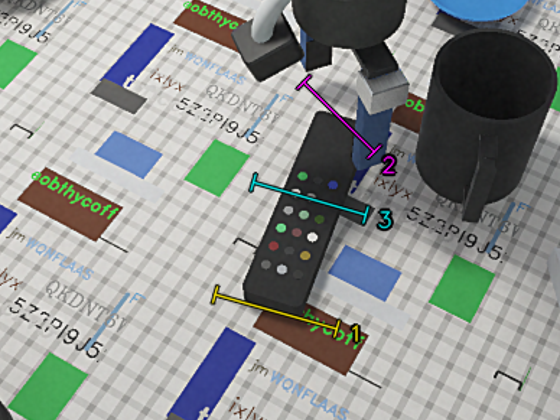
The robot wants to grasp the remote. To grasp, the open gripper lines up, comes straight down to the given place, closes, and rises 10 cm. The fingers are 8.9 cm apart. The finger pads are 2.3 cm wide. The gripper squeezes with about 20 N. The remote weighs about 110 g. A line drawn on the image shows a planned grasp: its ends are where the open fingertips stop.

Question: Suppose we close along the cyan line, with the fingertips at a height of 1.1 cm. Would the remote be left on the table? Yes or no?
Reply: No
